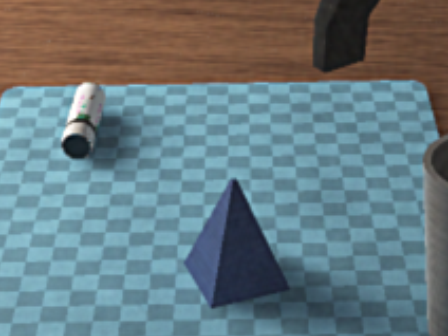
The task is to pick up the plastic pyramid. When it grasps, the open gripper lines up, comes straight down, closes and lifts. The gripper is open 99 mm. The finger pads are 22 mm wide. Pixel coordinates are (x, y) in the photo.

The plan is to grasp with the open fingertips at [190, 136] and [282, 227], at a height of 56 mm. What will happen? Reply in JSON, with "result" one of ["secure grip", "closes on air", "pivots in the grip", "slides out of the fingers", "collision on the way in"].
{"result": "secure grip"}
